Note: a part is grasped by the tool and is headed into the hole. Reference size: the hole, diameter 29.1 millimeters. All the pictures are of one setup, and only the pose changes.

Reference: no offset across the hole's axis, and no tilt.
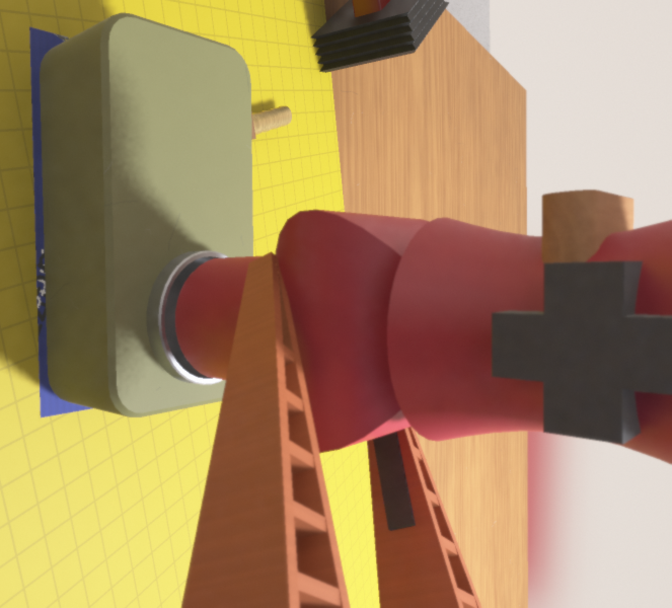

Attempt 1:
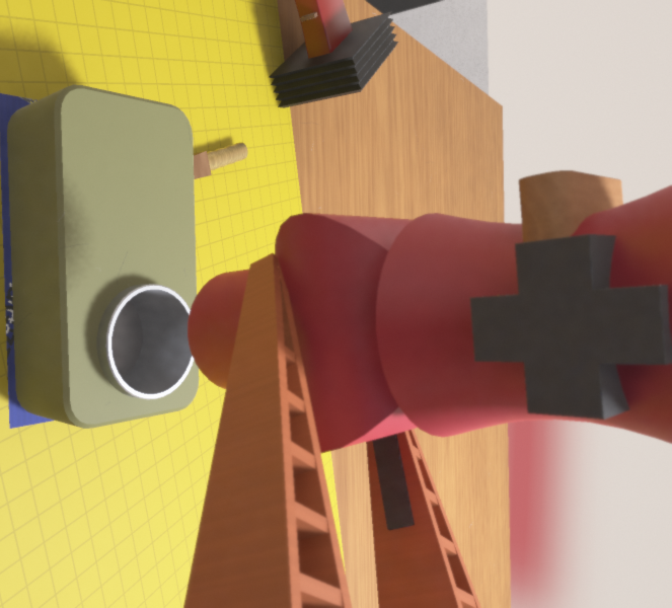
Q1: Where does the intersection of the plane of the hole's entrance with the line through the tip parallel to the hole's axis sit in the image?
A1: x=151, y=326

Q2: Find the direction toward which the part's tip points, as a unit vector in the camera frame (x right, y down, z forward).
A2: [-0.60, 0.05, 0.80]

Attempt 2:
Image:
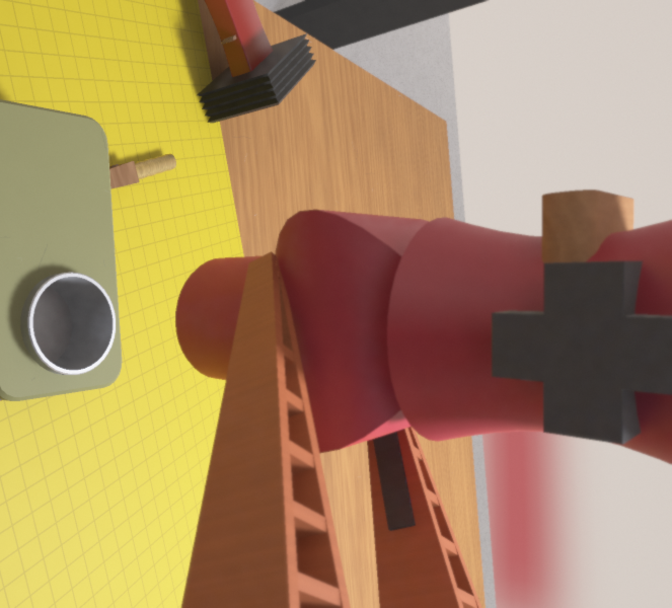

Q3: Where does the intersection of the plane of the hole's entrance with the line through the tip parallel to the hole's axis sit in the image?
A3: x=70, y=326

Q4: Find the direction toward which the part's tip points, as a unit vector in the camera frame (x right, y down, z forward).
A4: [-0.67, -0.02, 0.74]

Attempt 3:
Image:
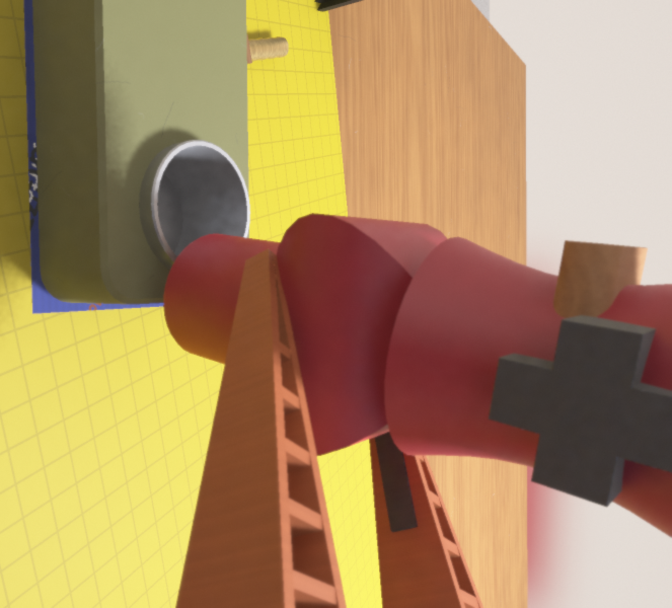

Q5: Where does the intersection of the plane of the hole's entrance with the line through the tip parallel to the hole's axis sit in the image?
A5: x=198, y=294

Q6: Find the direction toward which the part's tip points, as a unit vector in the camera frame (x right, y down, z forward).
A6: [-0.70, -0.18, 0.69]

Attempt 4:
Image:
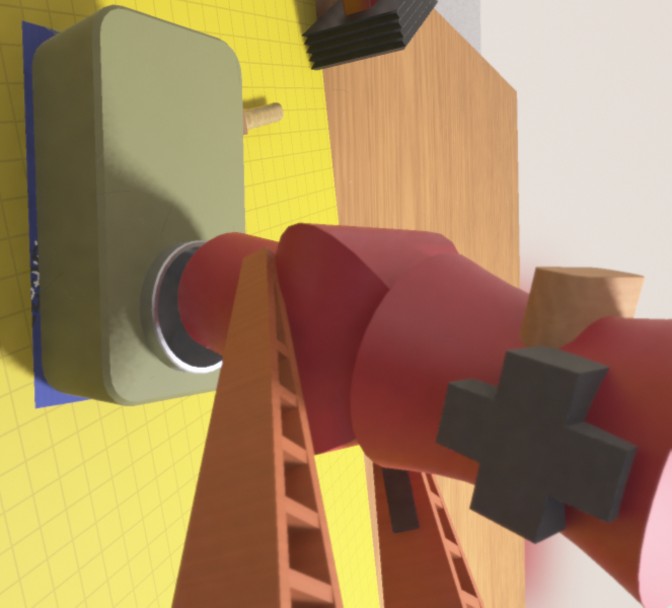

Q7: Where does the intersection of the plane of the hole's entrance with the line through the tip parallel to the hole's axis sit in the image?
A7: x=211, y=290

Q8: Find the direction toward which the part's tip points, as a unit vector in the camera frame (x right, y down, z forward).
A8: [-0.57, -0.24, 0.78]

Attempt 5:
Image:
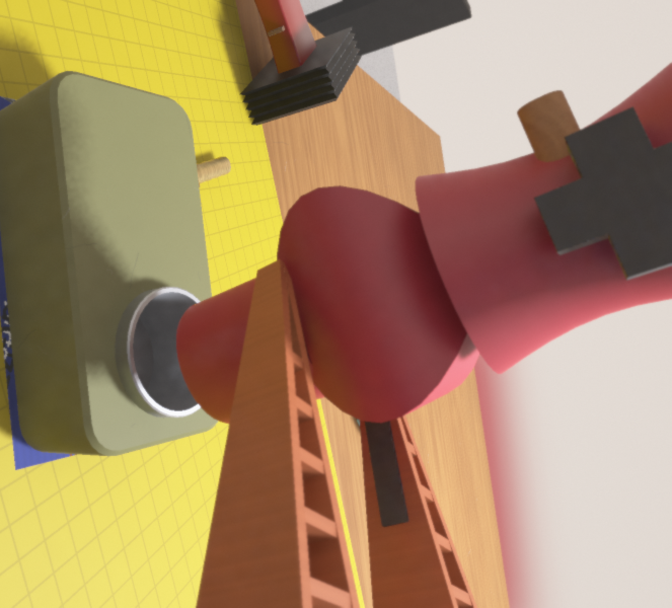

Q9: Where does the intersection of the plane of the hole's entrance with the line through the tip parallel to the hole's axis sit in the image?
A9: x=170, y=367

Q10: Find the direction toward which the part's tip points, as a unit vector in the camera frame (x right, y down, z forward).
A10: [-0.78, 0.35, 0.52]

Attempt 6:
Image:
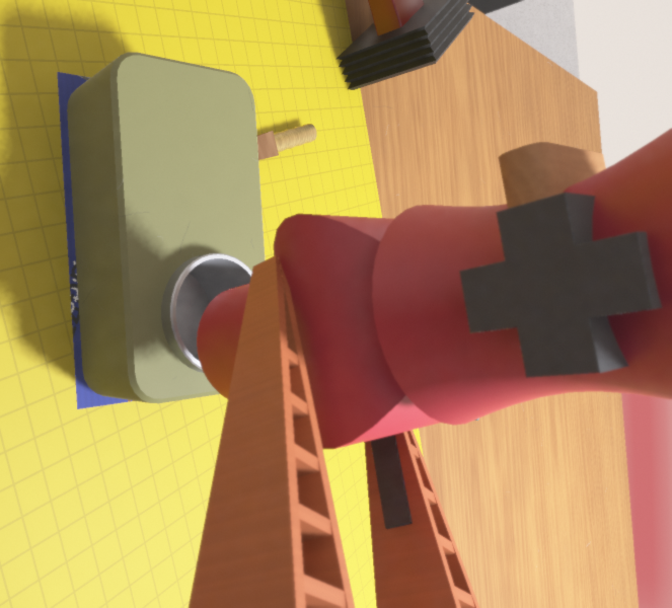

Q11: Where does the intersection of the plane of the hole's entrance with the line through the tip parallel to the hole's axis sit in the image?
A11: x=208, y=346

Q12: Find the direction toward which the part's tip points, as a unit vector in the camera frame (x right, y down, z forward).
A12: [-0.56, 0.16, 0.81]

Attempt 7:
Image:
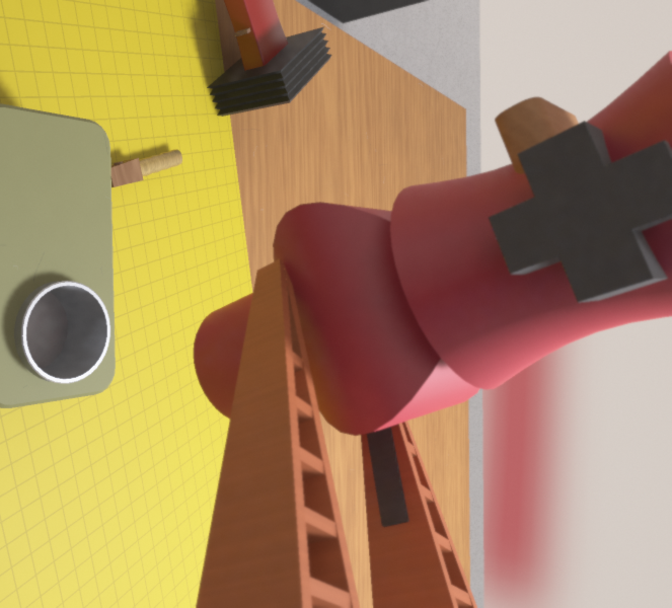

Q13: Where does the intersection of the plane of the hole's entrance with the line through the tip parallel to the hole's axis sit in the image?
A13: x=79, y=347

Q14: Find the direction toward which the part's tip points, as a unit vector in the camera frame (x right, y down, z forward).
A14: [-0.64, 0.33, 0.69]
